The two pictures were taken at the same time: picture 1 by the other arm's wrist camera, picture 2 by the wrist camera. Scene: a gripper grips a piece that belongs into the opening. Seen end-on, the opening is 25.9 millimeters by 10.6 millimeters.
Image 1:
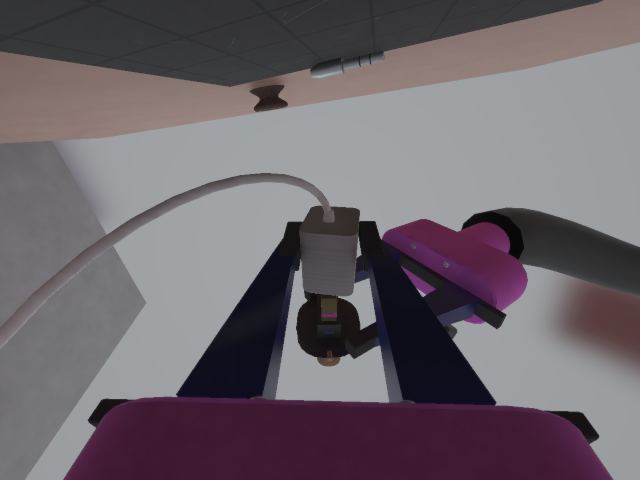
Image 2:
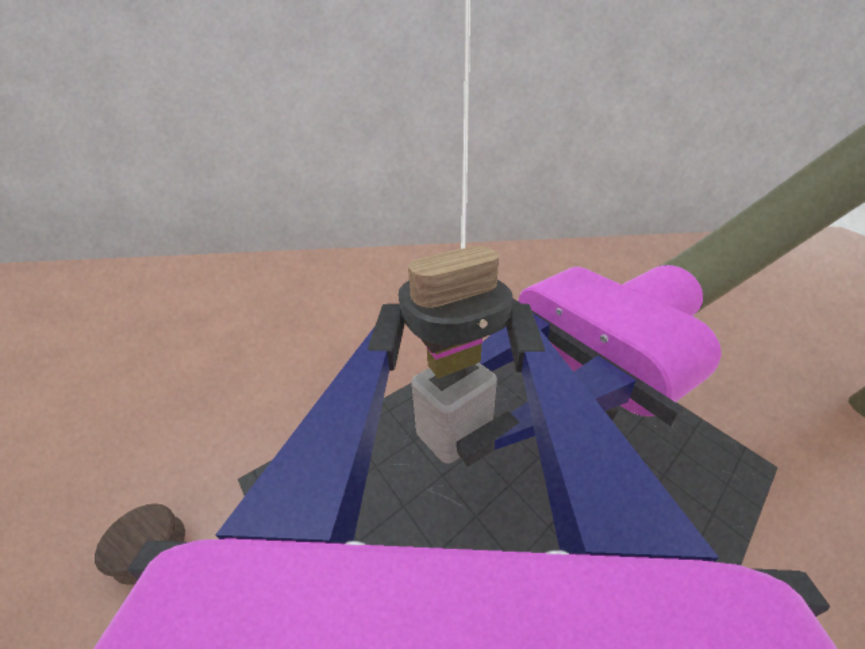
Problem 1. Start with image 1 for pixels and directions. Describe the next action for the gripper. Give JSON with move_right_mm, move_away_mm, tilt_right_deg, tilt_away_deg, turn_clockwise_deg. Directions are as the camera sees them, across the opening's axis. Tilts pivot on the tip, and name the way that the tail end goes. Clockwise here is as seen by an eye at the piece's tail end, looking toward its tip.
{"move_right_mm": 0.0, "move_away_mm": -0.1, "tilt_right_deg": 0, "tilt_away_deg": 0, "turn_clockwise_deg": -11}
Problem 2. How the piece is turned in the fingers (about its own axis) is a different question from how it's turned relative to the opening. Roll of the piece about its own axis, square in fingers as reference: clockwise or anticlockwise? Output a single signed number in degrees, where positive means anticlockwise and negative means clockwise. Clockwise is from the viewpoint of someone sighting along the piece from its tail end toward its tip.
30
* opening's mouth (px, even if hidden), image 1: [328, 278]
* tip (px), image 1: [328, 285]
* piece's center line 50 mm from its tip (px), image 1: [328, 336]
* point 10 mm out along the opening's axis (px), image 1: [328, 290]
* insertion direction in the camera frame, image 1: [-0.01, -0.87, -0.50]
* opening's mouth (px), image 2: [454, 373]
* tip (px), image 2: [454, 364]
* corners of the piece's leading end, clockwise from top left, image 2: [429, 367], [469, 352], [479, 362], [437, 378]
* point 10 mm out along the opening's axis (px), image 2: [454, 358]
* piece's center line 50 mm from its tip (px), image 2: [454, 274]
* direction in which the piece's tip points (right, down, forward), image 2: [0.04, 0.82, 0.57]
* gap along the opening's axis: 5.9 mm
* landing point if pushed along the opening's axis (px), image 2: [454, 373]
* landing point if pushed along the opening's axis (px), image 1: [328, 278]
